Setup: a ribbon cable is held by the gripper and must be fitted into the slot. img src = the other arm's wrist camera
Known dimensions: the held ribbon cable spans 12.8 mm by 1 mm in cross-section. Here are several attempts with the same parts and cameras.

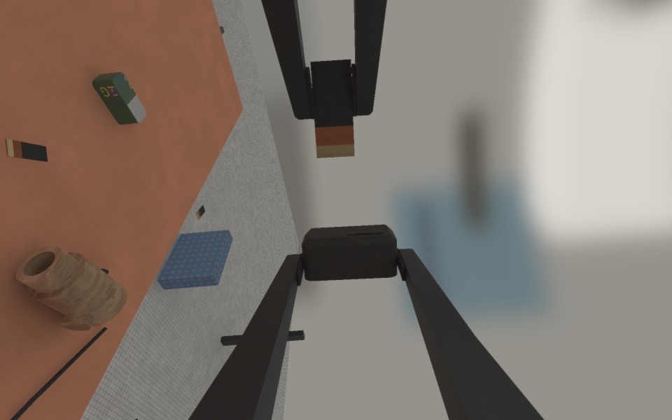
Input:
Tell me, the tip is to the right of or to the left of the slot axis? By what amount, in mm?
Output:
left, 9 mm
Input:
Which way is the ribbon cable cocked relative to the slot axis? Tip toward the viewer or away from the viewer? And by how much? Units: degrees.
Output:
0°
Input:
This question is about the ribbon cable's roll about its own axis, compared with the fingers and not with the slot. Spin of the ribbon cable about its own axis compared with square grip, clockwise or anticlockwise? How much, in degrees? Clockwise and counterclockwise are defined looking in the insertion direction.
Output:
0°
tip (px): (335, 157)
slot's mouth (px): (364, 233)

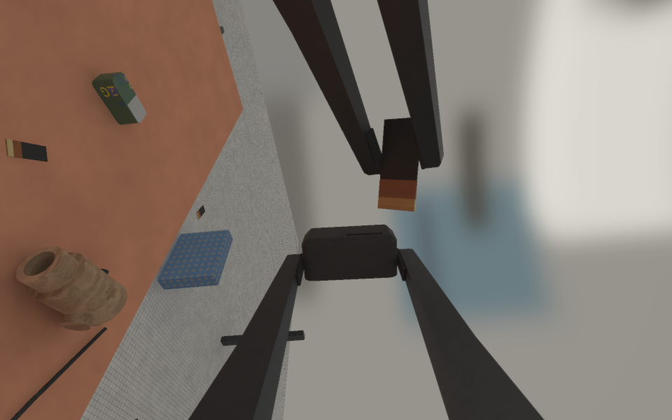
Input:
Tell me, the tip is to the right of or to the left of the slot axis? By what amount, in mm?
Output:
right, 11 mm
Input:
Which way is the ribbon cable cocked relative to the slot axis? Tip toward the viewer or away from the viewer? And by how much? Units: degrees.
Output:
toward, 11°
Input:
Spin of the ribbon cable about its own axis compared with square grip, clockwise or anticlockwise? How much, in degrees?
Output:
anticlockwise, 1°
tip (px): (395, 209)
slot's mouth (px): (364, 233)

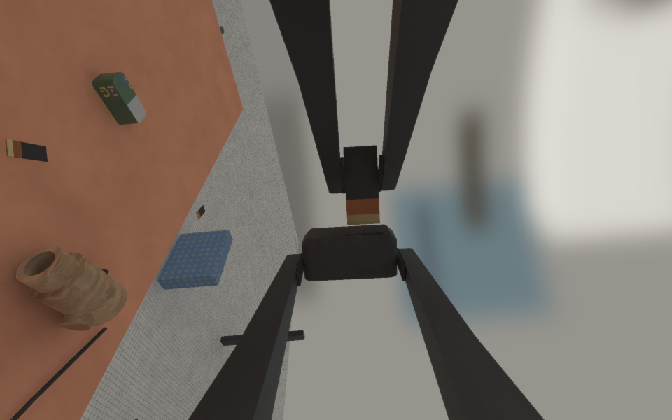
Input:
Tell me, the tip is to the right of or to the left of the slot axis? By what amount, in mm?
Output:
0 mm
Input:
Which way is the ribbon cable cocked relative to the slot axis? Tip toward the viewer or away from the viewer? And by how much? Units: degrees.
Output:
toward, 5°
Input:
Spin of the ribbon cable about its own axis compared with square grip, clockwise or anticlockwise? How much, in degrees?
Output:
0°
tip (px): (363, 224)
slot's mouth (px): (364, 233)

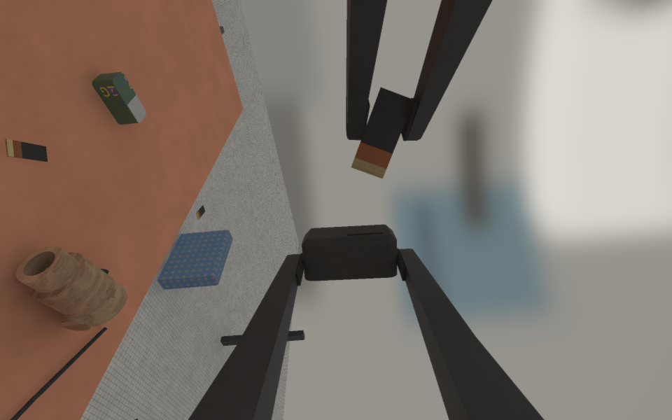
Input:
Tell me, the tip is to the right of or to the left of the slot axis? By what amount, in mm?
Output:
right, 2 mm
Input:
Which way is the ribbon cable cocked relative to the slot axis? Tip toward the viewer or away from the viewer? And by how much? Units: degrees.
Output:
away, 1°
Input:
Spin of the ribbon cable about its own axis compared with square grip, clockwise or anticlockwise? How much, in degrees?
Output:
clockwise, 9°
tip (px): (366, 172)
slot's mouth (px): (364, 233)

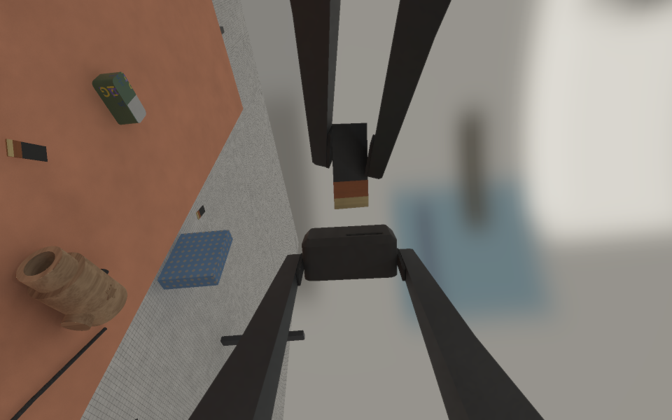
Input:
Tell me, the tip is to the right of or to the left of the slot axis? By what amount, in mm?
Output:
left, 4 mm
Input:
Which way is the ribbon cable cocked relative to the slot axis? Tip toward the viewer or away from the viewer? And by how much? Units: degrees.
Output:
toward, 1°
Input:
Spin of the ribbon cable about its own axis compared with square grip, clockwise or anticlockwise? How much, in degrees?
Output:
anticlockwise, 21°
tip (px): (351, 207)
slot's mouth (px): (364, 233)

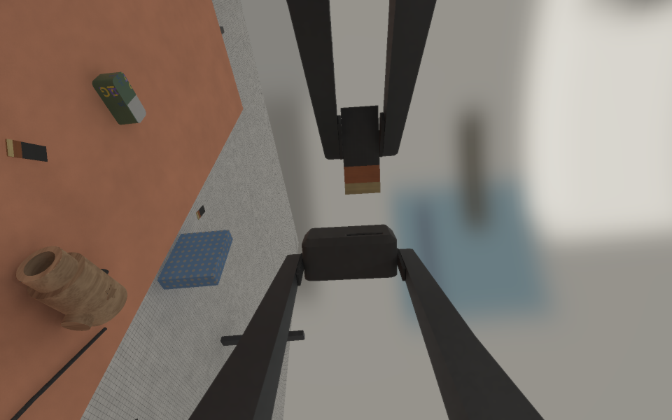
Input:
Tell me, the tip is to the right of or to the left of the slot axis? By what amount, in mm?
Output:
0 mm
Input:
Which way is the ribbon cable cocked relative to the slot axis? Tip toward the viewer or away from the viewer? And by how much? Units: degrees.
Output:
0°
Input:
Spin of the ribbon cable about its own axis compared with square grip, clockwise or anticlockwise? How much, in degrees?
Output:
0°
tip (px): (362, 193)
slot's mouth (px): (364, 233)
